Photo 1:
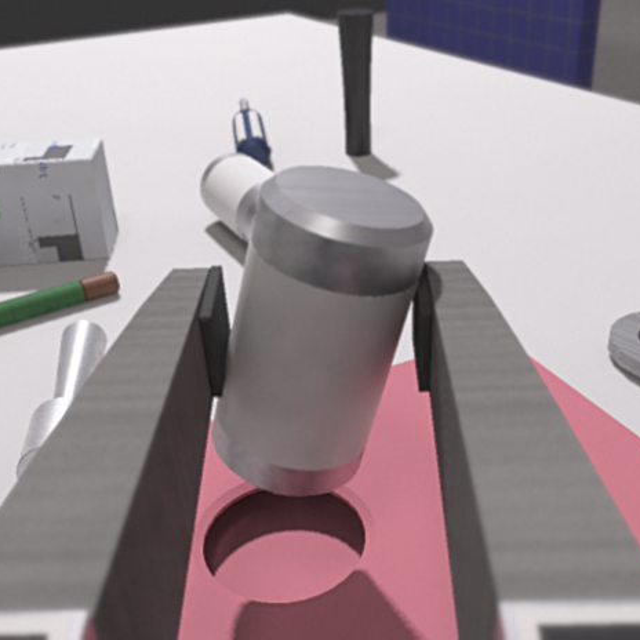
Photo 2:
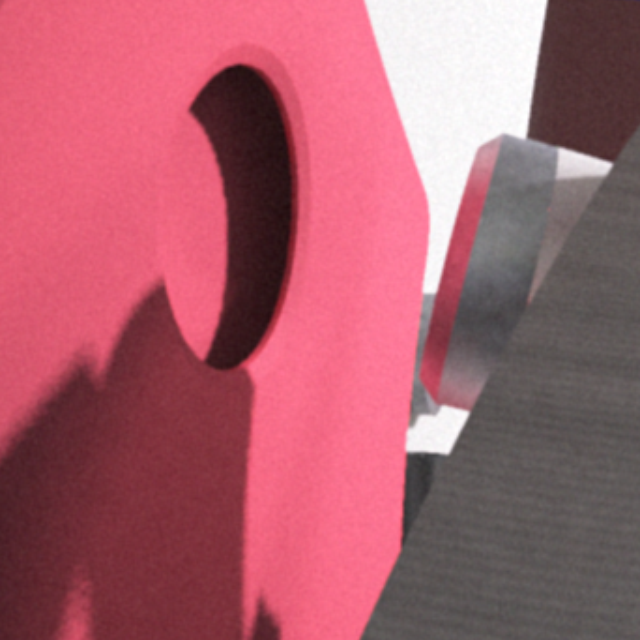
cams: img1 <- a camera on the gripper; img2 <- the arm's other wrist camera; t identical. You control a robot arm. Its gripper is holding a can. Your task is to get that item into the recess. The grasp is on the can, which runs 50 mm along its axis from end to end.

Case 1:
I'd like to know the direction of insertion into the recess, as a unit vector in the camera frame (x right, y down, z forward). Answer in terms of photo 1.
[0.04, 0.89, 0.46]

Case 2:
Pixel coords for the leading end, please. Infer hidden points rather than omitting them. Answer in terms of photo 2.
(446, 262)

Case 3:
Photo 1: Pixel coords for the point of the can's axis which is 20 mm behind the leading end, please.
(308, 357)

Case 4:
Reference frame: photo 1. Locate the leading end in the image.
(284, 450)

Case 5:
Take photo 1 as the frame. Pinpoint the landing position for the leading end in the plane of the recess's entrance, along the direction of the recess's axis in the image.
(292, 544)

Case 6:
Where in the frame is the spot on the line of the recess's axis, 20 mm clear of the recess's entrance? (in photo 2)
(424, 226)

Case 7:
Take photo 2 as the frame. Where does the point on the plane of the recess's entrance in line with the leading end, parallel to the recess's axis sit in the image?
(242, 250)

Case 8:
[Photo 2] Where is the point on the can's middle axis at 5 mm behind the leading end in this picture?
(495, 274)

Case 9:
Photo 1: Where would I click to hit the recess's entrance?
(284, 533)

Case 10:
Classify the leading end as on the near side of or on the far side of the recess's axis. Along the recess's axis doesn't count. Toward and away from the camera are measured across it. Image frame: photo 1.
Near side

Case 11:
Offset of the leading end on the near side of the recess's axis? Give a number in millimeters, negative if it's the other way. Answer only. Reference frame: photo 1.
3

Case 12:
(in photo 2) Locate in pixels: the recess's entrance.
(248, 218)
